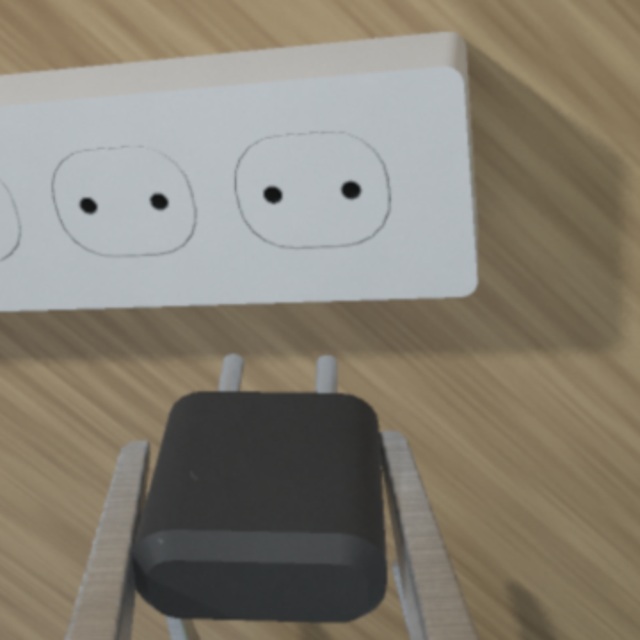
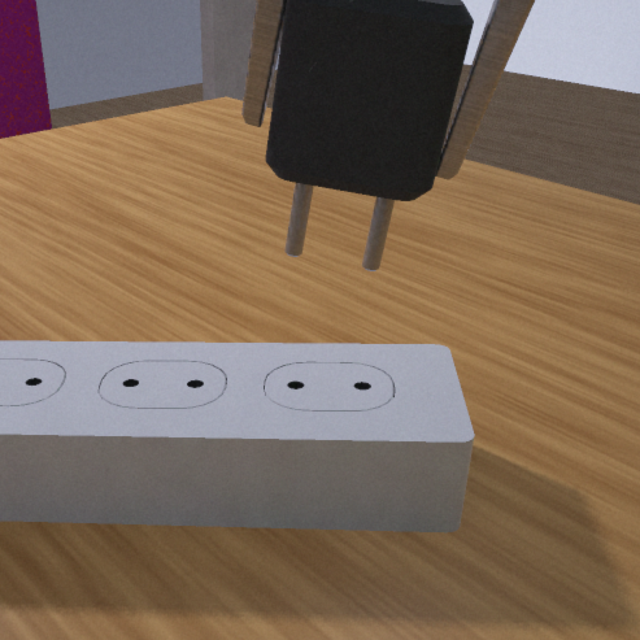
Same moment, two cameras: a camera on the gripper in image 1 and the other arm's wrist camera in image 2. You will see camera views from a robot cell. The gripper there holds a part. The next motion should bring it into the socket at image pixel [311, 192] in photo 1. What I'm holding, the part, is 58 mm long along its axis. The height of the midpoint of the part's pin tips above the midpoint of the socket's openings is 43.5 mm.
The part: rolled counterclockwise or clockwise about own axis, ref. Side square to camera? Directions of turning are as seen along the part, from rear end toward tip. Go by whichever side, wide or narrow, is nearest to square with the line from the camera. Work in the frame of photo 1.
counterclockwise
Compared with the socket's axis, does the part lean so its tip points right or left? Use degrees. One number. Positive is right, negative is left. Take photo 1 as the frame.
-8
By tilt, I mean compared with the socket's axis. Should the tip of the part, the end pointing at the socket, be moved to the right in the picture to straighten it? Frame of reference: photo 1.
Yes
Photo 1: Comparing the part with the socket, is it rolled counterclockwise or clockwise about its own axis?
clockwise
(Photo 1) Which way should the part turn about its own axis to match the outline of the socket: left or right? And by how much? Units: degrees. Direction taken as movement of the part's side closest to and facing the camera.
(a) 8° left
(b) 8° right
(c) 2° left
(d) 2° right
a
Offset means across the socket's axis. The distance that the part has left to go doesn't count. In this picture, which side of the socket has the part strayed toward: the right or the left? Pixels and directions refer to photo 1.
It has strayed toward the right.
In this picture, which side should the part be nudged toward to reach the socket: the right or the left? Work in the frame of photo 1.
It should be nudged toward the left.
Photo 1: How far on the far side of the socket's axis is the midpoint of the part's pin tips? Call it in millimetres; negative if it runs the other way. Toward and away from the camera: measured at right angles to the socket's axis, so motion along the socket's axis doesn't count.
17.0
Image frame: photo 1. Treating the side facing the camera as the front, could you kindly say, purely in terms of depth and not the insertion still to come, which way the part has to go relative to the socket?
Toward the front
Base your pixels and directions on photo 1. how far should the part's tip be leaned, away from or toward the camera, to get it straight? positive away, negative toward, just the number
-2°
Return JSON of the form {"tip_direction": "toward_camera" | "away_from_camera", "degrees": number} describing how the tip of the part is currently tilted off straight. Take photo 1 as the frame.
{"tip_direction": "away_from_camera", "degrees": 2}
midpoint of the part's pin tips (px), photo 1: (280,362)
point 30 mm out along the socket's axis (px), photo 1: (287,252)
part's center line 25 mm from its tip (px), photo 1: (272,443)
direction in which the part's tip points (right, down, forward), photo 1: [0.05, -0.46, 0.89]
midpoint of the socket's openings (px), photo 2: (328,385)
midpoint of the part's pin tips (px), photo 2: (331,261)
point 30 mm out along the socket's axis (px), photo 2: (333,285)
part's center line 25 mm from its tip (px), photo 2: (351,155)
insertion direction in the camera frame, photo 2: [0.03, 0.81, 0.58]
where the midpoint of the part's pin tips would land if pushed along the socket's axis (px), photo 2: (324,417)
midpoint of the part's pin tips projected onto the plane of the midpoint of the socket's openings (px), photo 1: (315,260)
